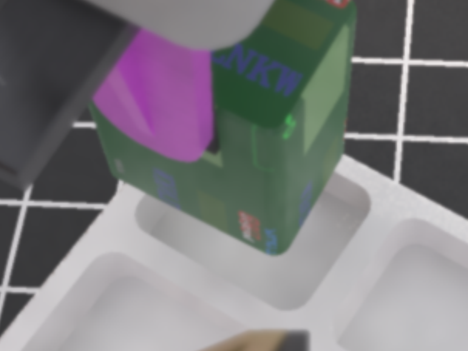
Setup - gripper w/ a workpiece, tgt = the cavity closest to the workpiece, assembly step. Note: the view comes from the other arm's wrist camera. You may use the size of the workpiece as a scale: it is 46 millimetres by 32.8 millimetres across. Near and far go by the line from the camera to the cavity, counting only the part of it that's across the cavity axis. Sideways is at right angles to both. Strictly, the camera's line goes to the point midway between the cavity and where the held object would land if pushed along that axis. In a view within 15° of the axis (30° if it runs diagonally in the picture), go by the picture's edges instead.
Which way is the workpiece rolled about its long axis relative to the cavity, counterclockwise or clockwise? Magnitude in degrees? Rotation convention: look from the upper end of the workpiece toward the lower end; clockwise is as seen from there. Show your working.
Across its lower end, its midline runs from [145, 118] to [312, 201]
Matched to the cavity, that would run from [150, 111] to [308, 209]
So it's rolled about 5° counterclockwise
Final answer: 5° counterclockwise

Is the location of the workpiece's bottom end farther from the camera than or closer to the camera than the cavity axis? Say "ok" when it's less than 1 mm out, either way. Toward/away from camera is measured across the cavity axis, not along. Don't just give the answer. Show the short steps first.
Lower end at [228, 159], cavity at [252, 208]
Gap along the axis ≈ 19.0 mm
Pushed straight in, it lands at [241, 196]
Its miss has a component of 14.9 px farther from the camera
Scale that way ≈ 3.6 px/mm
Offset = 14.9 / 3.6 = 4.1 mm
Final answer: farther

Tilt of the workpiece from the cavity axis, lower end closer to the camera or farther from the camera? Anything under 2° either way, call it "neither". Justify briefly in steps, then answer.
If it were straight, the workpiece would be seen about 30° from end-on
It's seen about 24° from end-on
Its upper end leans 30 - 24 = 6° closer to the camera, so its lower end points farther from the camera
Final answer: farther

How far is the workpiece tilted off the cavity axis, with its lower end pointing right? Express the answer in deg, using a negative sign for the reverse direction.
-5

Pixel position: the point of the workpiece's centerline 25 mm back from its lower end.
[222, 111]

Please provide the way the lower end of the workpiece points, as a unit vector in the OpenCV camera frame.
[-0.10, 0.41, 0.90]

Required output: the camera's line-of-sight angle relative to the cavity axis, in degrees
28
